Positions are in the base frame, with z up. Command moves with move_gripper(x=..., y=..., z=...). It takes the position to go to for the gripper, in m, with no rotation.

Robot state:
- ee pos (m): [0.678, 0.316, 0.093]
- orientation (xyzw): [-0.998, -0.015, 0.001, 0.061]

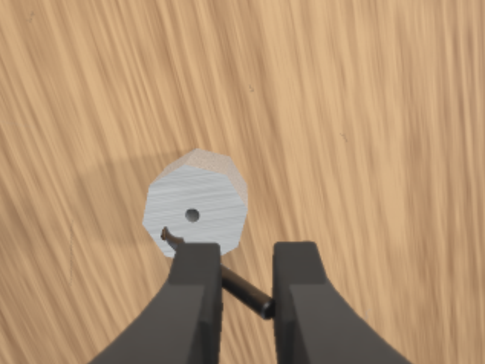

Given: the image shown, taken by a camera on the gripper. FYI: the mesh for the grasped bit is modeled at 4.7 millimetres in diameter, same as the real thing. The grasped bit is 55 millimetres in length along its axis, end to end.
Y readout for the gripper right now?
0.316 m
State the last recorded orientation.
[-0.998, -0.015, 0.001, 0.061]
